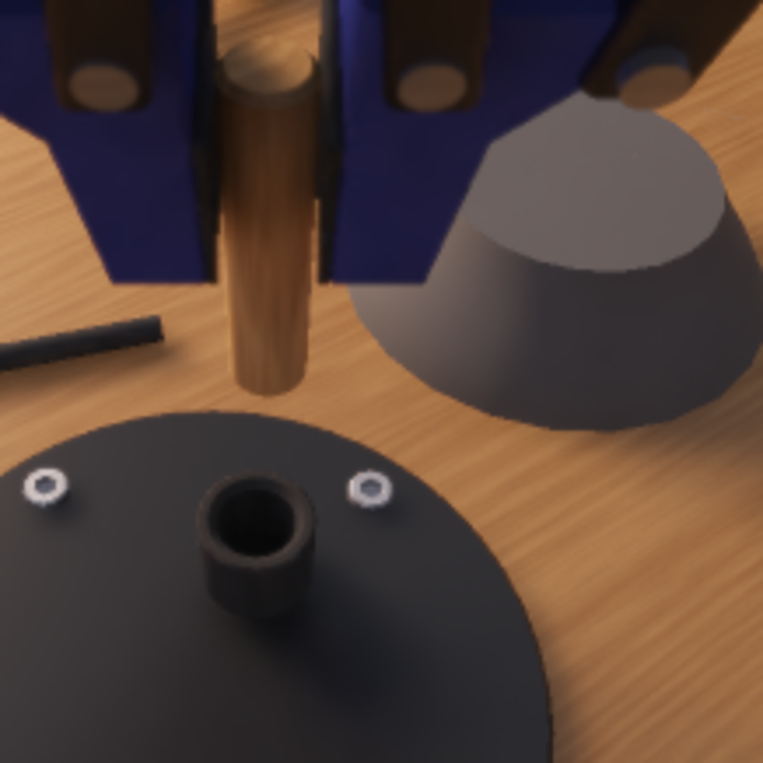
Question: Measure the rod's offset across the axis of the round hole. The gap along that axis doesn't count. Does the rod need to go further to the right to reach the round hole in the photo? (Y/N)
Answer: N

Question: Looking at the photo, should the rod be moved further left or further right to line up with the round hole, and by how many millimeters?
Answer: Further left, 1.6 mm

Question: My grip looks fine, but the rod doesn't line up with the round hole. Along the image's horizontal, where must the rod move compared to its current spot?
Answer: To the left of it.

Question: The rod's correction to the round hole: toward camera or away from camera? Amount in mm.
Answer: Toward camera, 15.8 mm.

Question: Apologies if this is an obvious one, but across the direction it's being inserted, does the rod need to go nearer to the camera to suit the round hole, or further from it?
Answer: nearer

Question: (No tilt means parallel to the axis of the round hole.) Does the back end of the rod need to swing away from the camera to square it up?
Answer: Yes

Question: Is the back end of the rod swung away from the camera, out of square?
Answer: No

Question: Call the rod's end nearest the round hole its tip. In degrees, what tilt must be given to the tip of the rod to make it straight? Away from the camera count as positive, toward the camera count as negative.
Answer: -4°
